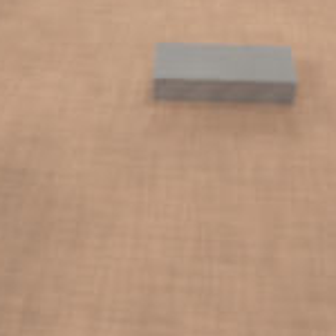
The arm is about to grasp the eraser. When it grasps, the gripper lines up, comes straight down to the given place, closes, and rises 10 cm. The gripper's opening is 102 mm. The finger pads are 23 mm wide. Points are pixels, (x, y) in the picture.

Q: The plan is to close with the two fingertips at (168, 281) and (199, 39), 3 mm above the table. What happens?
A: It's held firmly, and lifts cleanly.
